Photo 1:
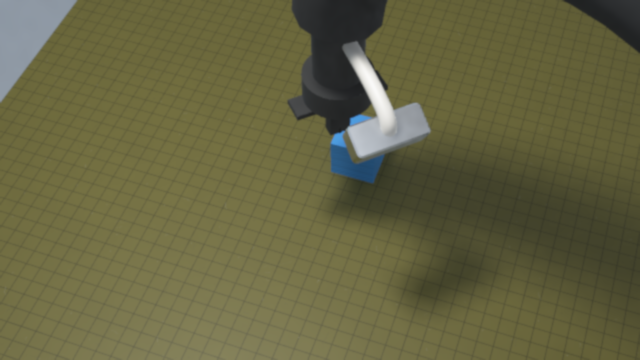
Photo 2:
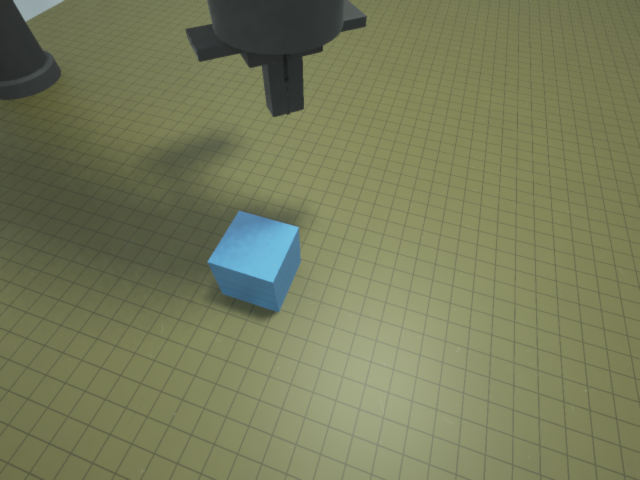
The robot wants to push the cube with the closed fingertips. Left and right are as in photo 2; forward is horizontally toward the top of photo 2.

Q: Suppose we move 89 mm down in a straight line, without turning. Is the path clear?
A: Yes
